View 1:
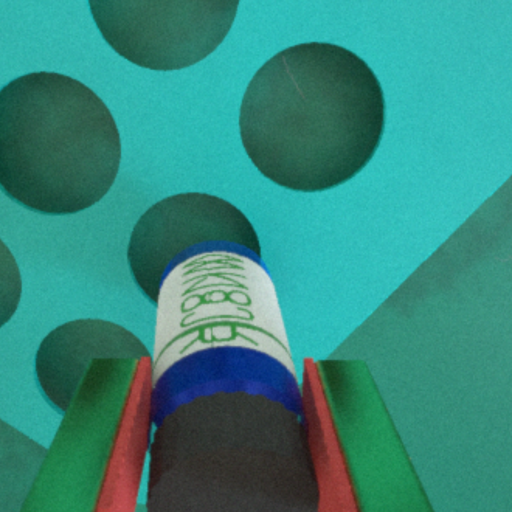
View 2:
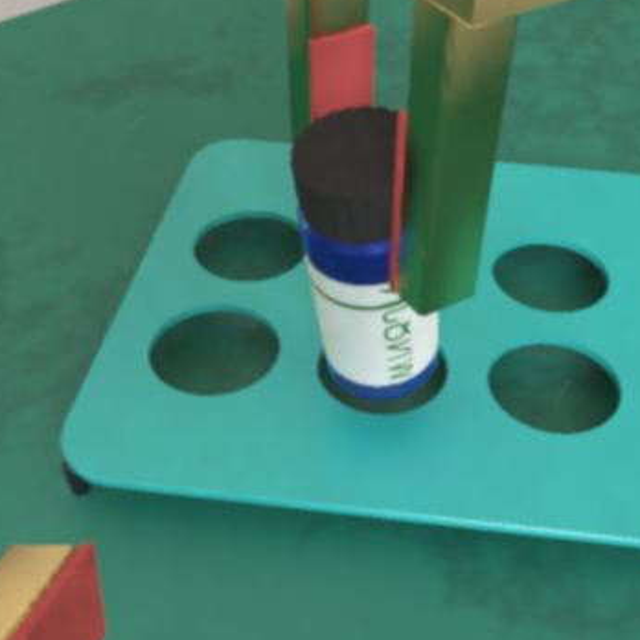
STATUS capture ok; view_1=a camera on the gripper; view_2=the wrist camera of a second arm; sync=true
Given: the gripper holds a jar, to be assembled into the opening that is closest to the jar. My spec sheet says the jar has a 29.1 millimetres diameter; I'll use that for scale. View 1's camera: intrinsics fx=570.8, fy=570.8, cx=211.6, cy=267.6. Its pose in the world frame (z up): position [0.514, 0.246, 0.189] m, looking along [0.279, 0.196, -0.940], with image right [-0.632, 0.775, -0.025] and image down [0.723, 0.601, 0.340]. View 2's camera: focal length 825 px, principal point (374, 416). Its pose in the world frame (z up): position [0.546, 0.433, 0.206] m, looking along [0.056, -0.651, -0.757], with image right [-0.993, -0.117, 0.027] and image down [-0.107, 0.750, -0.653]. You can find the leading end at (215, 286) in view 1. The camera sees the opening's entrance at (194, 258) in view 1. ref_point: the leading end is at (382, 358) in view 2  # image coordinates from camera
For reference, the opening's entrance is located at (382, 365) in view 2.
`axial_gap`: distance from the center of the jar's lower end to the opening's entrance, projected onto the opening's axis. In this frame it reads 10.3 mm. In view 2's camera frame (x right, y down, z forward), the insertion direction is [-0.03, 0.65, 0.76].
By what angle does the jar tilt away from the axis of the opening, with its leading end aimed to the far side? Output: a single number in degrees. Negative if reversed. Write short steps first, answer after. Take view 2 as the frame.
If it were straight, the jar would be seen about 45° from end-on
It's seen about 37° from end-on
Its back end leans 45 - 37 = 8° to the near side, so its leading end points to the far side
Answer: +8
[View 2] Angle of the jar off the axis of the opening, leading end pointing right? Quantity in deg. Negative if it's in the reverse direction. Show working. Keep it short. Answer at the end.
Leading end at (382, 358)
50 mm back along its center line: (367, 218)
If it were straight, that would be at (391, 197)
The difference has a component of 22.3 px left
At about 4.62 px/mm, that's 22.3 / 4.62 = 4.8 mm
Its back end leans asin(4.8 / 50) = 6° that way, so its leading end points right
Answer: +6
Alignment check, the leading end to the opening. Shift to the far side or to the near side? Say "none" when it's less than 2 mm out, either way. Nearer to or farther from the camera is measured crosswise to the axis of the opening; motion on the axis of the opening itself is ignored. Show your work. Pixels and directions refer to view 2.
View 2: leading end at (382, 358), opening at (382, 365)
View 1: leading end at (215, 286), opening at (194, 258)
Let g be the gap along the axis, d the offset away from view 2's camera, and s the offset to the right in view 2
s ≈ 0.0 mm
In view 2 it looks 1.8 mm out along the axis: 0.7 g + 0.71 d = 1.8
In view 1 it looks 6.9 mm across the axis (right is positive): -0.91 d + 0.43 s = 6.9
Solving: g = 10.3 mm, d = -7.6 mm
Answer: Far side
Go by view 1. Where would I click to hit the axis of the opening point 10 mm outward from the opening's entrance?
(191, 270)
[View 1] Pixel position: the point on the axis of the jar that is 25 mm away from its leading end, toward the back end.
(220, 344)
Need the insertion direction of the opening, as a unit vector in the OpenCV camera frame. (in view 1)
[0.03, -0.34, 0.94]
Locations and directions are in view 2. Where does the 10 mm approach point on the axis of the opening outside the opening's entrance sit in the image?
(383, 339)
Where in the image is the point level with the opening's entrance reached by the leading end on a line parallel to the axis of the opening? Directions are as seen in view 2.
(381, 385)
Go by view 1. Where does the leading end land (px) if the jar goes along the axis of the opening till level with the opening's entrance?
(216, 273)
